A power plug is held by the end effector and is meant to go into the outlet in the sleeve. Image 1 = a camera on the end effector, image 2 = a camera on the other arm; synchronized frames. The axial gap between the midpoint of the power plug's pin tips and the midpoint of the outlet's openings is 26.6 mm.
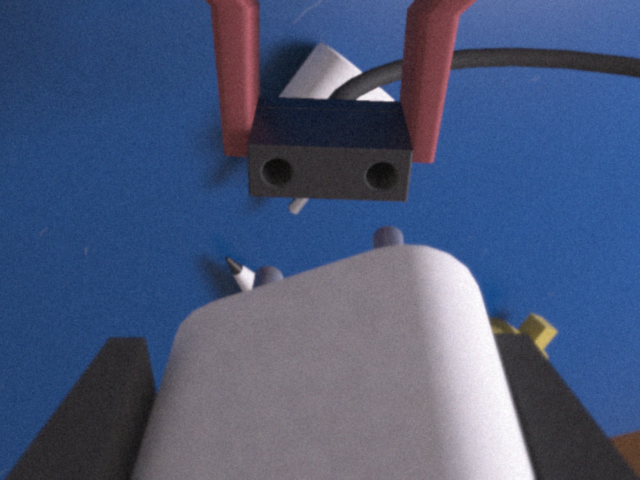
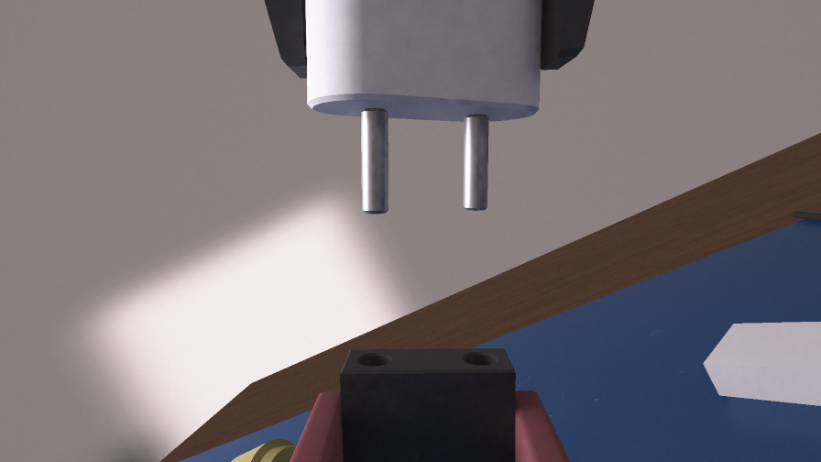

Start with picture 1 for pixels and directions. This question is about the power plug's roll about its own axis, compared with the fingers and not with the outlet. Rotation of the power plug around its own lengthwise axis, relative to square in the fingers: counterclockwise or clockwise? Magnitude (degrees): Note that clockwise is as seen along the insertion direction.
Counterclockwise, 22.4°

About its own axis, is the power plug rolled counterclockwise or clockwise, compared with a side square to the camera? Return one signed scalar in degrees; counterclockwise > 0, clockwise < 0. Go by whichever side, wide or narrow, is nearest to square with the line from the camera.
+24.0

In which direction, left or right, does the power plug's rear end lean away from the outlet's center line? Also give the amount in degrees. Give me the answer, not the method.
Left, 1.1°

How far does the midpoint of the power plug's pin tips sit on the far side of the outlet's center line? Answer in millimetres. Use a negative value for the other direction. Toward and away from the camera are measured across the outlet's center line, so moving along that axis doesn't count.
0

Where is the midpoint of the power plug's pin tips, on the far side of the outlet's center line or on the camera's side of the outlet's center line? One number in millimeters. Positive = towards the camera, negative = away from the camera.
0

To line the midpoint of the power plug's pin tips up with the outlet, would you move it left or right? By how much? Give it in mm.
0 mm

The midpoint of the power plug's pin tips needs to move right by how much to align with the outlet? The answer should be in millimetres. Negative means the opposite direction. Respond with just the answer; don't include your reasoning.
0

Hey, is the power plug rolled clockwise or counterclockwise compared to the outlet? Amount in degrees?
Counterclockwise, 24.8°

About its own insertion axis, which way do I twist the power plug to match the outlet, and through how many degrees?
Clockwise, through 24.8 degrees.
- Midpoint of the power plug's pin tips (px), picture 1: [326, 256]
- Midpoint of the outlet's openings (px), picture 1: [329, 174]
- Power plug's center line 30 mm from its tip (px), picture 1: [321, 413]
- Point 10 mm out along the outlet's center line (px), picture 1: [329, 202]
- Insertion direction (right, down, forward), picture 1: [0.01, -0.55, 0.83]
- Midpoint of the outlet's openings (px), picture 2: [427, 358]
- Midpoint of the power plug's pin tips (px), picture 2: [427, 211]
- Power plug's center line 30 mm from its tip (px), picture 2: [428, 30]
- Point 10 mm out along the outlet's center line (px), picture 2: [426, 304]
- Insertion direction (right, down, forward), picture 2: [0.02, 0.99, 0.11]
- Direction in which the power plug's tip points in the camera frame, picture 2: [0.00, 0.99, 0.11]
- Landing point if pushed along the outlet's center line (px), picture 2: [429, 359]
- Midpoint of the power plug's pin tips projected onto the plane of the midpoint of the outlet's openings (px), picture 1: [326, 172]
